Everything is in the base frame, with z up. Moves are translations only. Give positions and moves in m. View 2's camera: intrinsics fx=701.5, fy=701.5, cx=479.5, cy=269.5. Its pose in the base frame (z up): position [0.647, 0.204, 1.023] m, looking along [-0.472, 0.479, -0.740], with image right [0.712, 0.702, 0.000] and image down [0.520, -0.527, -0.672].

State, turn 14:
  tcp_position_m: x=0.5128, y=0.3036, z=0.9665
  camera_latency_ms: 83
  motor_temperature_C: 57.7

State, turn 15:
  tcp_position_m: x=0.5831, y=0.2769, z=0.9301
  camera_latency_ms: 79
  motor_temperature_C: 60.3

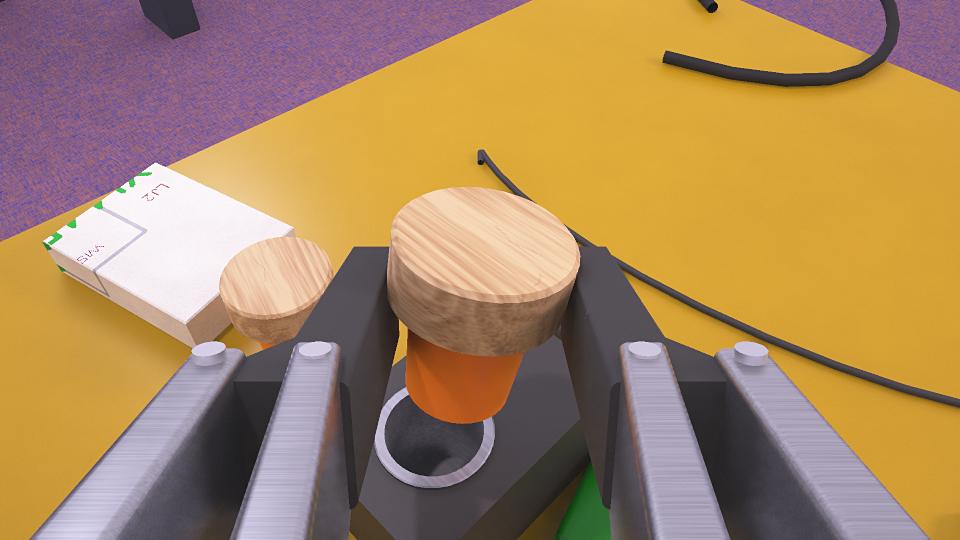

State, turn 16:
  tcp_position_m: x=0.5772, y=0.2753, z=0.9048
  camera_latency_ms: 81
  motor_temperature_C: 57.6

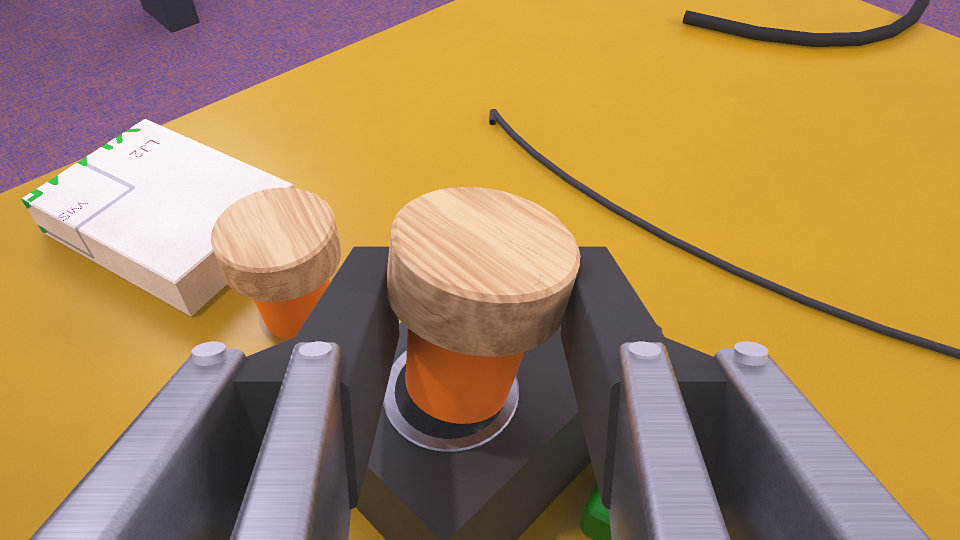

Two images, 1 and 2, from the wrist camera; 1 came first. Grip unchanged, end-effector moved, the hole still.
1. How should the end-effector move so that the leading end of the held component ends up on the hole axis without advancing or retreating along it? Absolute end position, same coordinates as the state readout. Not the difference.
x=0.5729, y=0.2770, z=0.9048
